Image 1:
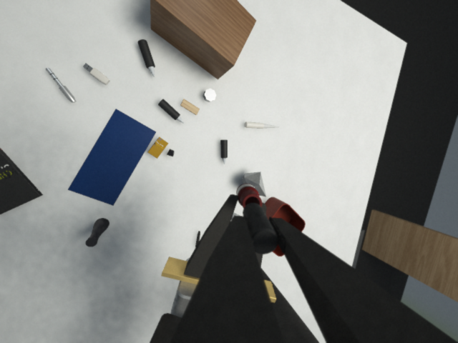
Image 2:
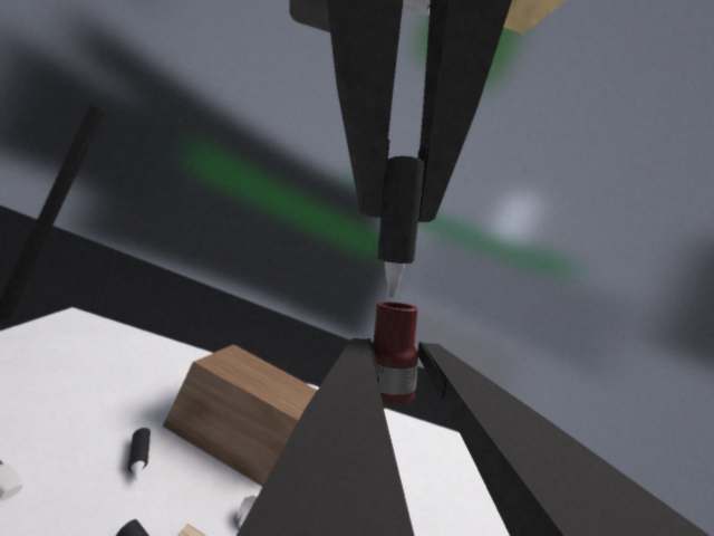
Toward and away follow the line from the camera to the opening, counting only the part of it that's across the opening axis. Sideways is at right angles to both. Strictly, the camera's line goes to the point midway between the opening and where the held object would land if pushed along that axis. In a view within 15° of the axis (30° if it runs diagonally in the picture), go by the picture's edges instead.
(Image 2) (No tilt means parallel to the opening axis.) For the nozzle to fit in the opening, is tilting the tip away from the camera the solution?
No
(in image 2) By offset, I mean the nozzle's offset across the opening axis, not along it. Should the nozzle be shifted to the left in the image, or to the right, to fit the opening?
It should be shifted to the right.
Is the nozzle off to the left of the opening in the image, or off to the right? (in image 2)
It's off to the left.
